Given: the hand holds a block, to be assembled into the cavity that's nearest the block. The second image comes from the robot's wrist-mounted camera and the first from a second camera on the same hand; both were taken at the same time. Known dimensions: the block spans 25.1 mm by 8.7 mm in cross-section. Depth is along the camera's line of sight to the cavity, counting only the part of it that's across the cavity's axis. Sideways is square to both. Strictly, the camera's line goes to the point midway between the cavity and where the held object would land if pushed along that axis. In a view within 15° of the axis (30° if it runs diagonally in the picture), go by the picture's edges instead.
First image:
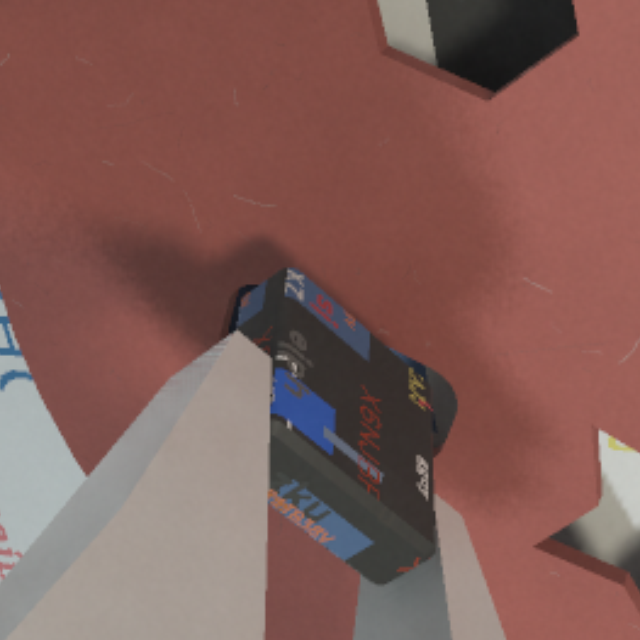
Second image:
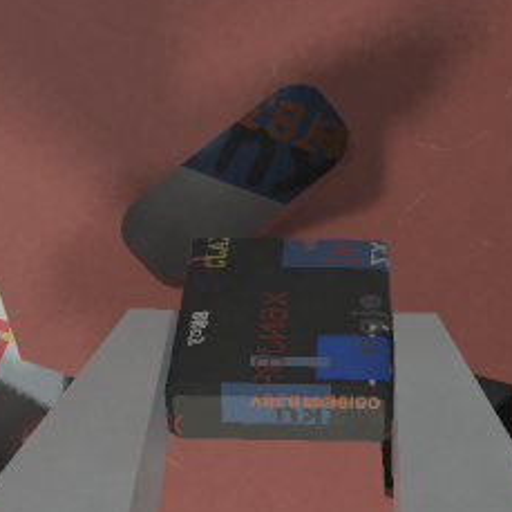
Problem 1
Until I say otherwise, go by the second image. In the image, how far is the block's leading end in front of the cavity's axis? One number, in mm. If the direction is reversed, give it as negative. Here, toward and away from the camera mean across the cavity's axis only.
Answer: -9.7
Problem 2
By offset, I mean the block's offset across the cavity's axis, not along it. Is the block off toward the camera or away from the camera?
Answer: away from the camera
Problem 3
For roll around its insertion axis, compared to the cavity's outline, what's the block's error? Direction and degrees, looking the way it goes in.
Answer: Clockwise 33°
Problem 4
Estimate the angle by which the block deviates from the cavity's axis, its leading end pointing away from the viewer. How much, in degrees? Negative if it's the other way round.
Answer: -5
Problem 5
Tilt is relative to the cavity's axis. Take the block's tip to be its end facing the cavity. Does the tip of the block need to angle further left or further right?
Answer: Further left
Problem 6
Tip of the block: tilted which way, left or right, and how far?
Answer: 21° to the right
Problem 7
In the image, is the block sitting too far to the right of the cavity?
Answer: Yes
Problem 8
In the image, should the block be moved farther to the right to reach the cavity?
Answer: No
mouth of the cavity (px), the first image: (334, 373)
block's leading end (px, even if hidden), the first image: (338, 342)
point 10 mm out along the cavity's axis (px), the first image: (300, 420)
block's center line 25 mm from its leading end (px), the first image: (327, 505)
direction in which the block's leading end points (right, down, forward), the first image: [0.02, -0.52, 0.85]
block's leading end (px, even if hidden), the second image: (290, 260)
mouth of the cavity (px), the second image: (239, 187)
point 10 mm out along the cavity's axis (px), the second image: (257, 221)
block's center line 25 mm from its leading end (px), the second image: (279, 411)
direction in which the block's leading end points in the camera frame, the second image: [0.02, -0.52, 0.85]
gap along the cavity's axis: 5.7 mm
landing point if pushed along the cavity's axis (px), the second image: (279, 240)
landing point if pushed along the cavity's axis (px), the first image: (357, 316)
